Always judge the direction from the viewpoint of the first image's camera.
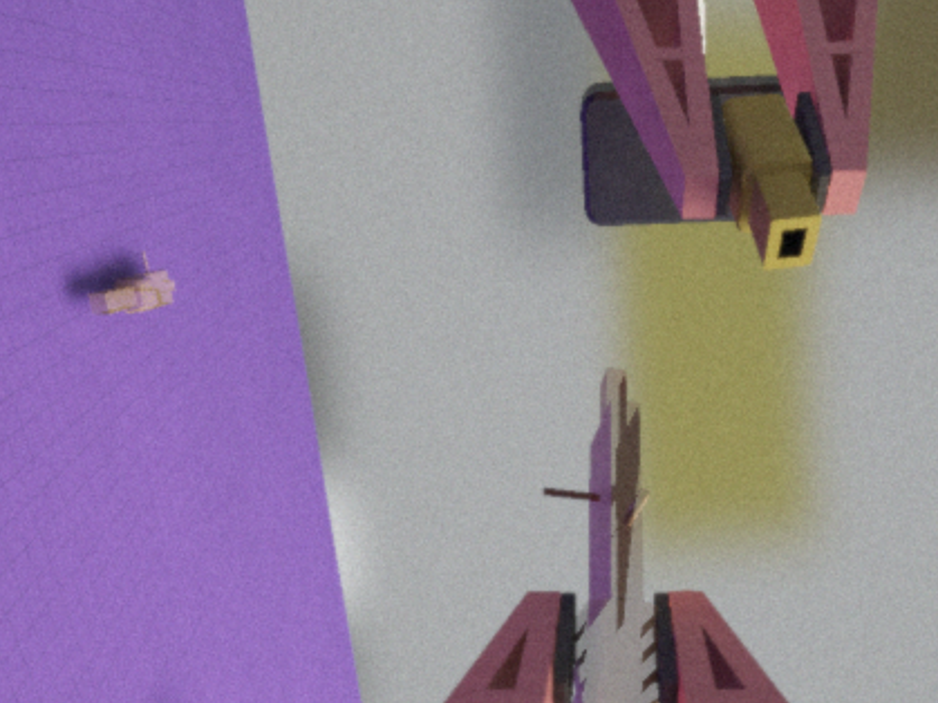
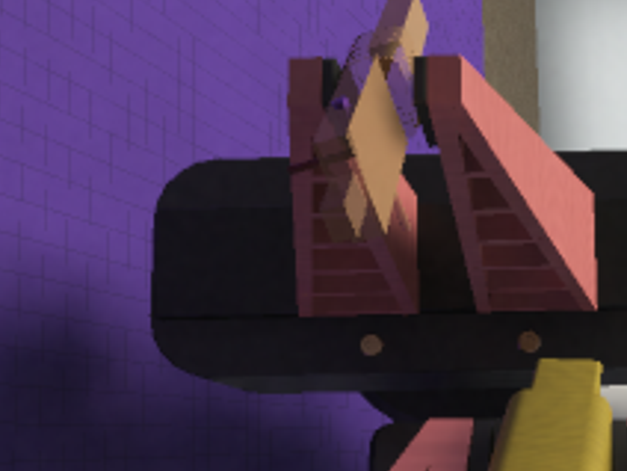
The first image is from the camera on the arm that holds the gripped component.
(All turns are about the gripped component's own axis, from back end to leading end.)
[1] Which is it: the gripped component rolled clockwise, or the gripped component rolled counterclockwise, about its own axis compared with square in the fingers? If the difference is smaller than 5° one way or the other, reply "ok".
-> clockwise
